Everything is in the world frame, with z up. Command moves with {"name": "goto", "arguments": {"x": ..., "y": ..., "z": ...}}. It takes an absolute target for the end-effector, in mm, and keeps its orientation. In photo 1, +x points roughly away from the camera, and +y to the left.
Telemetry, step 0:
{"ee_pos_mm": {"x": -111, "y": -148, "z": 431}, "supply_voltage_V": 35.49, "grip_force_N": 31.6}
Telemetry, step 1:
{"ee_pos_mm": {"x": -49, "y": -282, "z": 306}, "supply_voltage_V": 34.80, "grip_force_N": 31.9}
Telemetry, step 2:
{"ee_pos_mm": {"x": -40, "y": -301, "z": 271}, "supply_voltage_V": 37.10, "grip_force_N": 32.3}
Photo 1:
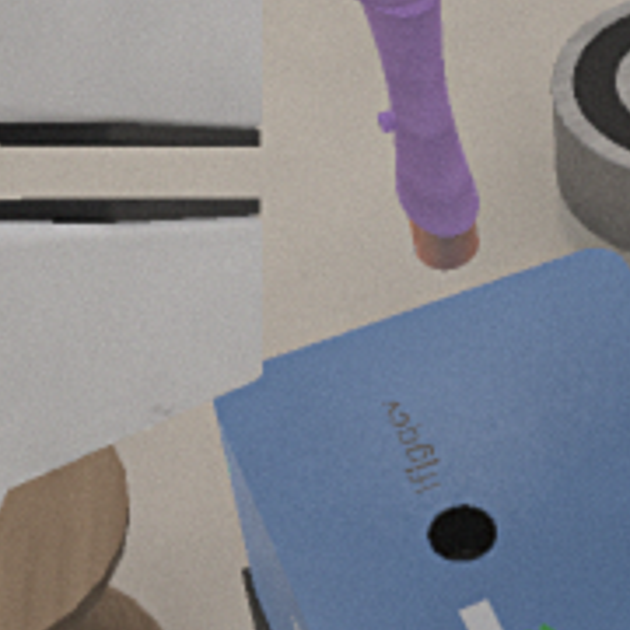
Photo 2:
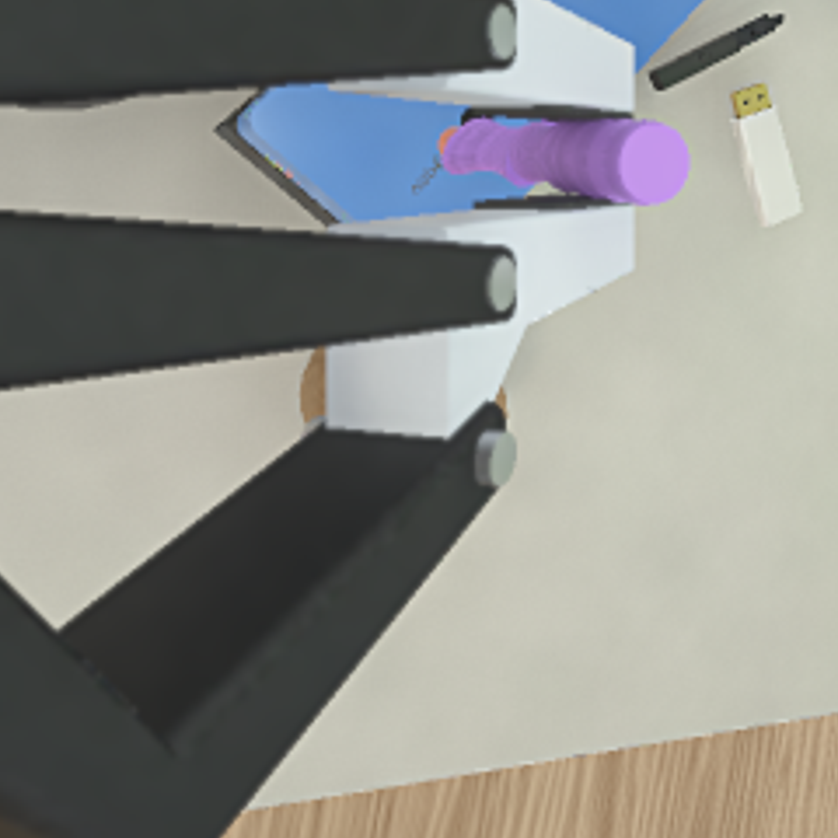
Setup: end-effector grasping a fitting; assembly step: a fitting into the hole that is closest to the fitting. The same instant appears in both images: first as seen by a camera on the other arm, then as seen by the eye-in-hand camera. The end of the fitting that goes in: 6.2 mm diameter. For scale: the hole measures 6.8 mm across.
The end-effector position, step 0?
{"x": -111, "y": -148, "z": 431}
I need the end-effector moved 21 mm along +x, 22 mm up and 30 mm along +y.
{"name": "goto", "arguments": {"x": -19, "y": -271, "z": 293}}
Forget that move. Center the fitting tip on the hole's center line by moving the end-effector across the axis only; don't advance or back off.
{"name": "goto", "arguments": {"x": -53, "y": -301, "z": 271}}
